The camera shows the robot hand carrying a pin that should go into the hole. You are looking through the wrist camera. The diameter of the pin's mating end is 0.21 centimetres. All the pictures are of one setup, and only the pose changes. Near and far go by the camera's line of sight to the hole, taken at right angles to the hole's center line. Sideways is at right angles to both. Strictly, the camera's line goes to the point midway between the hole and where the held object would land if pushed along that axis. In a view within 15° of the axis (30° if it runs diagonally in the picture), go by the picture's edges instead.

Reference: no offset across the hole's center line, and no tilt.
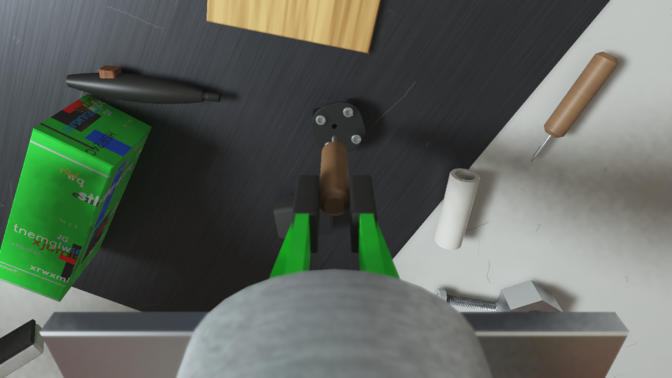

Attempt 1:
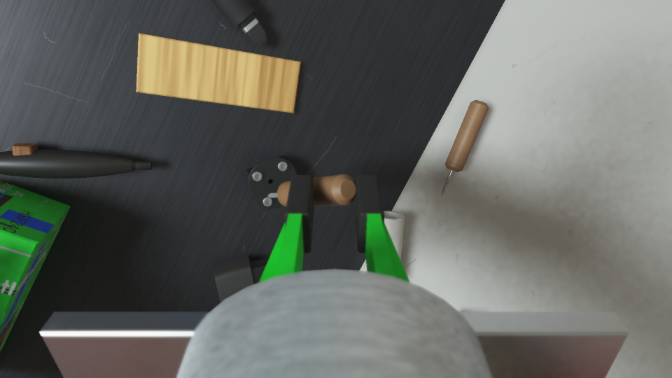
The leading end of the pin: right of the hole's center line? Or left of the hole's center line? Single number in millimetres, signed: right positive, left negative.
-4.3
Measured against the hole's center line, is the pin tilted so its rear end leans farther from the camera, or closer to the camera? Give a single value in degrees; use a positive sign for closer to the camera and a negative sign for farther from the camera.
7
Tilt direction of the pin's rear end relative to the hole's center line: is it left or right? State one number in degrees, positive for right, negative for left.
26
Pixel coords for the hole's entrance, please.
[270, 181]
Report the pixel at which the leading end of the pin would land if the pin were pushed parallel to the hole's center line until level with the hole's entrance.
[261, 182]
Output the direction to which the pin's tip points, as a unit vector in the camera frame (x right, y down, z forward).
[-0.59, 0.05, 0.80]
